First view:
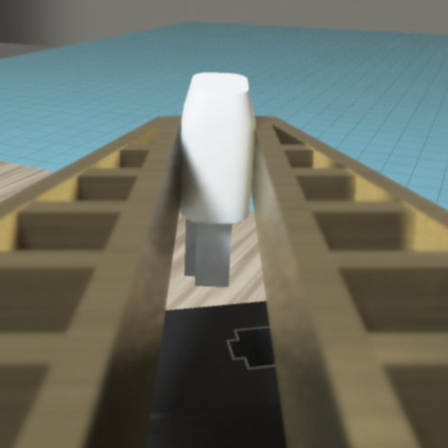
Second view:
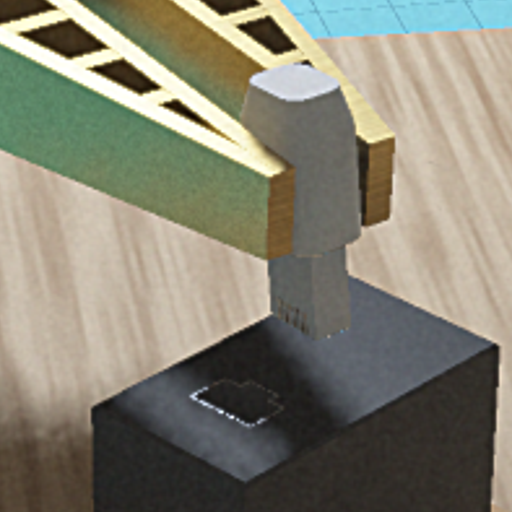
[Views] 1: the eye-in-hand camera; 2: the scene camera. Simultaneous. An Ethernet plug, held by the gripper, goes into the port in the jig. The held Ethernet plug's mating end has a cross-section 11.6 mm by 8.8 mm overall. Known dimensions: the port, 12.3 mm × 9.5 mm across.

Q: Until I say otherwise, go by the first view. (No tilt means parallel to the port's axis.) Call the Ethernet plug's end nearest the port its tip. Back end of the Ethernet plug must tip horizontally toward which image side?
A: Left

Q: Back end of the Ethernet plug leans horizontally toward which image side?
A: Right

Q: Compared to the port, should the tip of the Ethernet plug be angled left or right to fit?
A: Right.

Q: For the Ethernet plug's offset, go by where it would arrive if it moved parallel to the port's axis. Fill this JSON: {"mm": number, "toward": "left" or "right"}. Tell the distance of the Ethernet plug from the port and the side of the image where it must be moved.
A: {"mm": 9.9, "toward": "right"}

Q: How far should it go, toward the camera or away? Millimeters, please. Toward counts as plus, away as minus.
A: +5.1 mm

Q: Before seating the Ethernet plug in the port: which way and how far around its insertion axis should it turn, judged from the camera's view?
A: counterclockwise 10°

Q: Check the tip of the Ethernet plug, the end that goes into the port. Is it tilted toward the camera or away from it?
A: Away from it
